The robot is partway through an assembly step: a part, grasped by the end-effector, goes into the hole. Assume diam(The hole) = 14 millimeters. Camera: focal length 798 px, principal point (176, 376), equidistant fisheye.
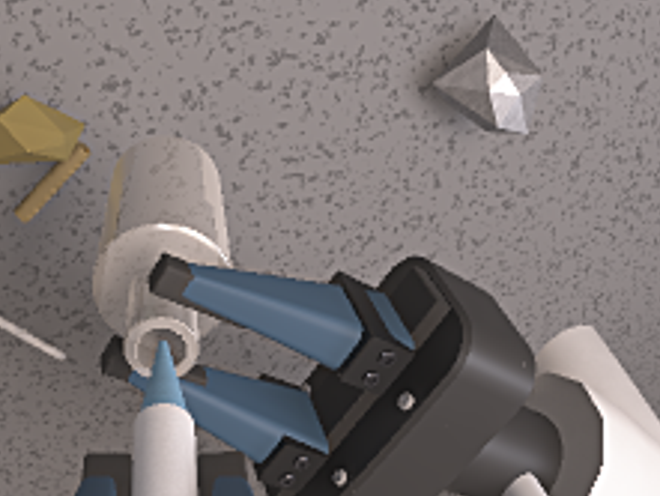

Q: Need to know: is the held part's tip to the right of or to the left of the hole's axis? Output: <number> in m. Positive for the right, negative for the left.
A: 0.0004

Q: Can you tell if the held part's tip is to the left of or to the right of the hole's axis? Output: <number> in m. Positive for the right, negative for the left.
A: 0.0004

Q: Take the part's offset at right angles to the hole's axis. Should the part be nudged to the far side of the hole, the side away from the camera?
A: Yes

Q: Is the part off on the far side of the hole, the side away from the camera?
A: No

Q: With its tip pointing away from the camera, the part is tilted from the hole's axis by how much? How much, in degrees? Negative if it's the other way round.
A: -2
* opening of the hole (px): (161, 350)
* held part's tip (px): (162, 344)
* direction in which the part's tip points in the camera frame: [-0.02, -0.61, 0.79]
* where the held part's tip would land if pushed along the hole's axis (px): (163, 322)
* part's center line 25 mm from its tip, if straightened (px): (161, 404)
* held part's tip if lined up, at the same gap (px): (160, 372)
